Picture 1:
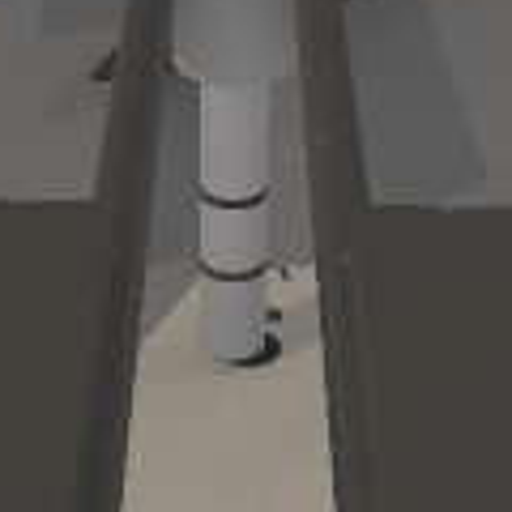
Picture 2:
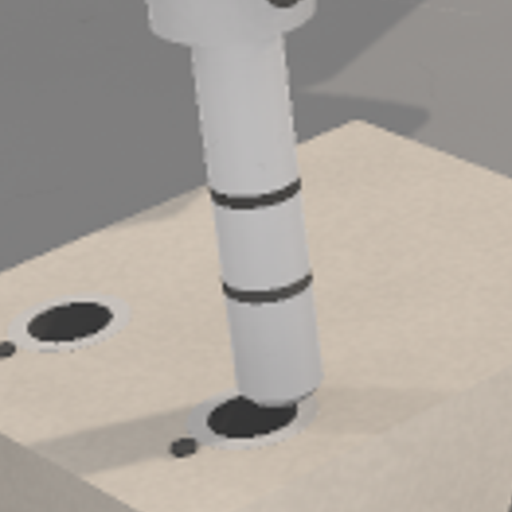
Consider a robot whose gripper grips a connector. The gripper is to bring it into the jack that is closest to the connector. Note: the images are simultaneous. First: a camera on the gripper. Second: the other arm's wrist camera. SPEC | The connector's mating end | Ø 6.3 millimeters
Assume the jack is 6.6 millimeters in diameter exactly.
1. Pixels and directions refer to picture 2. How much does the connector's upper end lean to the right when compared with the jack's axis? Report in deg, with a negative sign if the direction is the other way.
1
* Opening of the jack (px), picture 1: (248, 348)
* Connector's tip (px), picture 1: (232, 348)
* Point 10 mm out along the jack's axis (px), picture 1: (249, 254)
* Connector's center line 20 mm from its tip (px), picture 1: (233, 158)
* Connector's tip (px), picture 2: (281, 392)
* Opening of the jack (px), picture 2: (252, 415)
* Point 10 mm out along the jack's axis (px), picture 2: (234, 296)
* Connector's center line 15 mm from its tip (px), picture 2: (258, 209)
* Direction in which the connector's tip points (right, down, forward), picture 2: [0.04, 0.92, 0.38]
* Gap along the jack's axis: 1.2 mm
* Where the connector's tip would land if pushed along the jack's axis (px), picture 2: (283, 405)
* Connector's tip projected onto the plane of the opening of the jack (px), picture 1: (232, 358)
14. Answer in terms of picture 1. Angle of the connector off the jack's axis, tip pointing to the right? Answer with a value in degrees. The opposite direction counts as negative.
0
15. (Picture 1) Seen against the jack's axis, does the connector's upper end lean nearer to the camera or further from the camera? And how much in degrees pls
1° nearer
